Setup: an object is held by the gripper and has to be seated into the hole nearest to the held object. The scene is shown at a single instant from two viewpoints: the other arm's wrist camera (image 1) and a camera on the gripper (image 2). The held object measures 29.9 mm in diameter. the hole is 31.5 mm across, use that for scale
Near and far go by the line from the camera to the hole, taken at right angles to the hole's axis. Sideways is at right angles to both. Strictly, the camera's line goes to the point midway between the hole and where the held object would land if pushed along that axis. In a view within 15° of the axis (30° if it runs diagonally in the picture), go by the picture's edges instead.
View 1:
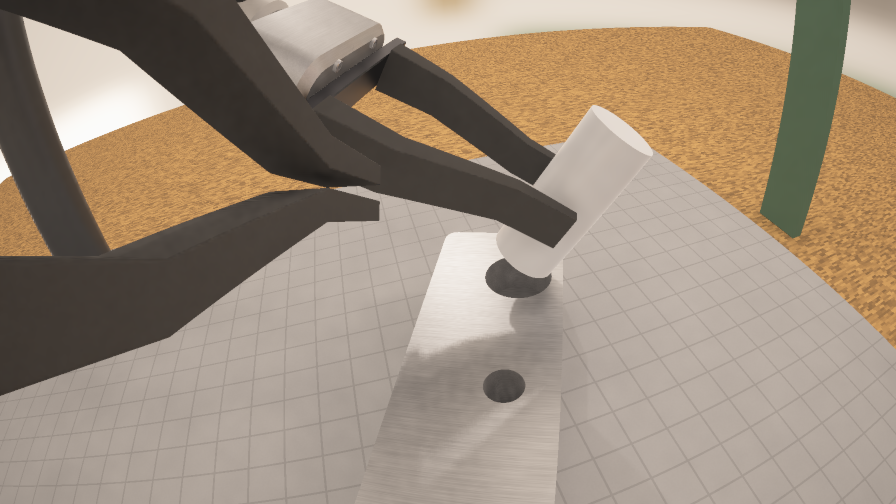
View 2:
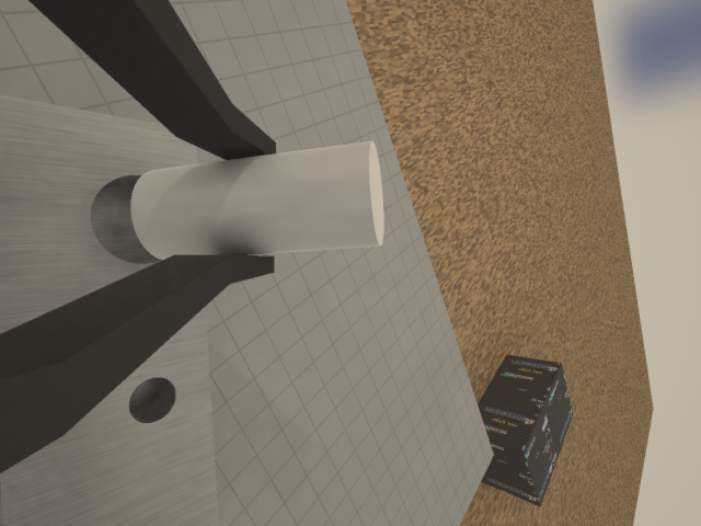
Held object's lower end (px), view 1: (524,252)
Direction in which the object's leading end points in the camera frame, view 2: [-0.97, 0.06, 0.23]
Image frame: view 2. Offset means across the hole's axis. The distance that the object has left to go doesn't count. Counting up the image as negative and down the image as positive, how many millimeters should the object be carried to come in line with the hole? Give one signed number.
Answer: -1 mm
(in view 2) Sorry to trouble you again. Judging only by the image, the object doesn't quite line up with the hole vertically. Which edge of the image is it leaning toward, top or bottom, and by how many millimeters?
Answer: Bottom, 1 mm
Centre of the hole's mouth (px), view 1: (518,275)
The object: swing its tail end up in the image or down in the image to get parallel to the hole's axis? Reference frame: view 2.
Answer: Up
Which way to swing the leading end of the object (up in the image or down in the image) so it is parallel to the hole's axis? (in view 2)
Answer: Down
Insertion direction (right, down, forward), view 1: [0.10, 0.80, 0.58]
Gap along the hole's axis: 14 mm
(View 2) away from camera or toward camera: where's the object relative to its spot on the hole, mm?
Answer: away from camera, 3 mm
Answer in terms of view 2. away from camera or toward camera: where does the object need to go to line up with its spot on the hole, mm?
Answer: toward camera, 3 mm
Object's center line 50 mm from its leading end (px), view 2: (308,201)
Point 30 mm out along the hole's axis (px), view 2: (173,208)
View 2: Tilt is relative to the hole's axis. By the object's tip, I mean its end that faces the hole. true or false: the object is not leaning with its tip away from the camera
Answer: true
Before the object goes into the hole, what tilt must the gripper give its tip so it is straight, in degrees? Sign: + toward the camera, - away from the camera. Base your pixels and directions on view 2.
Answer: -32°
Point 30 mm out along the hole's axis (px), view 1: (516,221)
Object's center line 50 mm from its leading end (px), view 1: (591,169)
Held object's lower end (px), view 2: (164,215)
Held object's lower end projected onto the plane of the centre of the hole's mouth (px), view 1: (524,276)
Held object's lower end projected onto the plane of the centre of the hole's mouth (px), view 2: (151,219)
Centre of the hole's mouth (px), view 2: (142,219)
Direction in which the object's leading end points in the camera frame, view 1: [-0.46, 0.66, 0.60]
